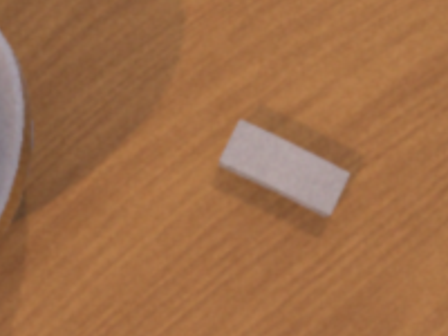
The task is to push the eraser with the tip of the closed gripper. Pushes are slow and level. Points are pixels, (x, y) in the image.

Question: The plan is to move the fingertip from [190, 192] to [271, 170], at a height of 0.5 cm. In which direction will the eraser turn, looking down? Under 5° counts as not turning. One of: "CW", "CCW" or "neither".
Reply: CW
